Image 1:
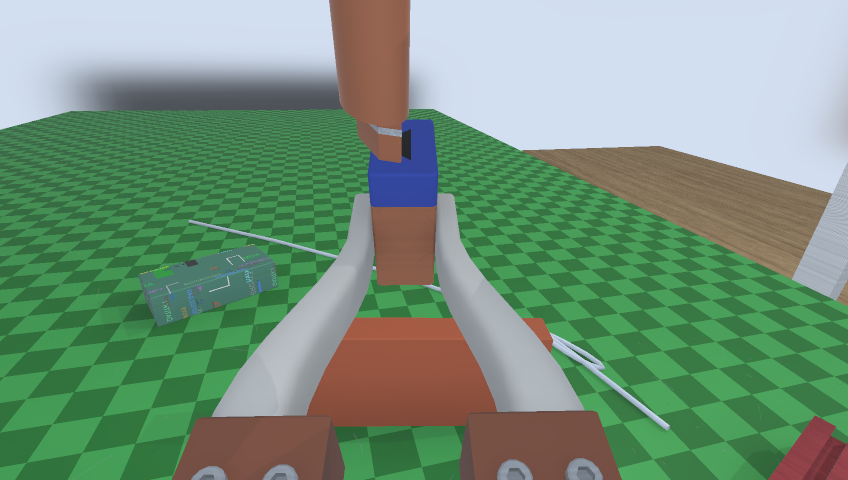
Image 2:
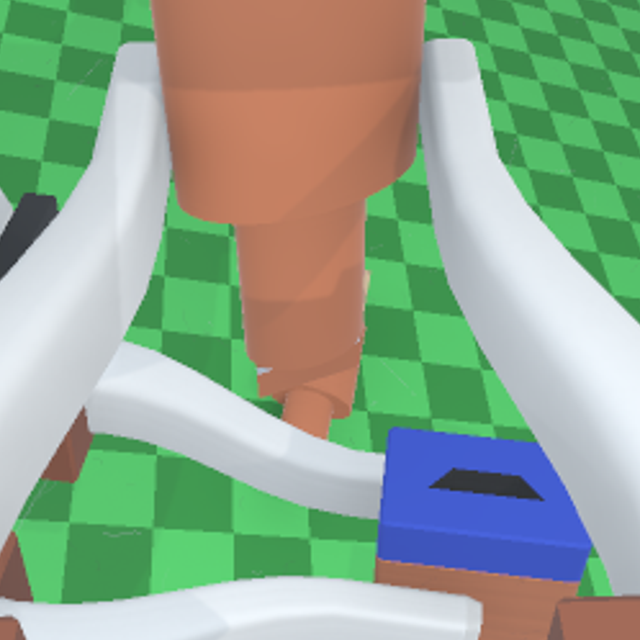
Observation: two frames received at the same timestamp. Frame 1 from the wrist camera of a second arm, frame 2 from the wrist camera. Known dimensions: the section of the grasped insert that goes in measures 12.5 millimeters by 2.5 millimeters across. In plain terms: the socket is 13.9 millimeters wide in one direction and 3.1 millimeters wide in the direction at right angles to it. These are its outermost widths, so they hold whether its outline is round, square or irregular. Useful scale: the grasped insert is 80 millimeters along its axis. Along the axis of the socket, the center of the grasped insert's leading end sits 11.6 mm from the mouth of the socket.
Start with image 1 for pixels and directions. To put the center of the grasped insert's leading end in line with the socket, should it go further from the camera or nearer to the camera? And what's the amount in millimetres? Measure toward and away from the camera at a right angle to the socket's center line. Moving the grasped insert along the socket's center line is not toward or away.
further, 22.3 mm
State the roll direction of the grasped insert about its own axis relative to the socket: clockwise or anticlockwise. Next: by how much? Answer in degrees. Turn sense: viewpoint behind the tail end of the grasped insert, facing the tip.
anticlockwise, 29°
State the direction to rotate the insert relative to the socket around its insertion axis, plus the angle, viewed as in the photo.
clockwise, 29°
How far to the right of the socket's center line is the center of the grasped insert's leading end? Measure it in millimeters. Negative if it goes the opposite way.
-5.1
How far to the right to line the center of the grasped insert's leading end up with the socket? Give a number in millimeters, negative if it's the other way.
5.1
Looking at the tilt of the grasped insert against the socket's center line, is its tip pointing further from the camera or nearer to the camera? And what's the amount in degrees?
further, 1°
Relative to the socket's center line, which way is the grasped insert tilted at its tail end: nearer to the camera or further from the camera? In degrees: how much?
nearer, 1°
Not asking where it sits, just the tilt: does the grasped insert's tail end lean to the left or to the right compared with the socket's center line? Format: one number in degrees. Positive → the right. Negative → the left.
1
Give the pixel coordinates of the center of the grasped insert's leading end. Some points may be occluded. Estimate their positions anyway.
[375, 146]
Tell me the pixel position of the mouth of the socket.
[403, 143]
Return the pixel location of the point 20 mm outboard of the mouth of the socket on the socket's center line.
[401, 45]
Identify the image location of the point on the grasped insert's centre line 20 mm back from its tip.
[368, 2]
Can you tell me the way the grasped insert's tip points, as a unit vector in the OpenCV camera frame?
[-0.04, 0.73, 0.69]
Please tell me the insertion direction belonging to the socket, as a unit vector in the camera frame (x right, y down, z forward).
[-0.01, 0.74, 0.67]
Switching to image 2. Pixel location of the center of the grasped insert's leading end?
[306, 374]
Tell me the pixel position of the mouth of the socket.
[486, 483]
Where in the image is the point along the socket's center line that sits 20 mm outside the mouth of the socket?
[507, 375]
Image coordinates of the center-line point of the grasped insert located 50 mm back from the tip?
[294, 6]
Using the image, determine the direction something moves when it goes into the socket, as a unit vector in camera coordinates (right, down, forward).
[-0.04, 0.77, 0.63]
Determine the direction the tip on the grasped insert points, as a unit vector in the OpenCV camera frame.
[-0.01, 0.76, 0.65]
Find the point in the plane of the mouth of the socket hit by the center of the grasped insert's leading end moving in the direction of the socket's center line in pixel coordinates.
[305, 435]
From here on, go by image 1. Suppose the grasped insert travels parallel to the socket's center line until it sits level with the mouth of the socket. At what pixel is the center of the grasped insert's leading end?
[379, 206]
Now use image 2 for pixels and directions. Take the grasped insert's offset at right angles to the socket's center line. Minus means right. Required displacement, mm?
-22.5 mm
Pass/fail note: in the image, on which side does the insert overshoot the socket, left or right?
Left
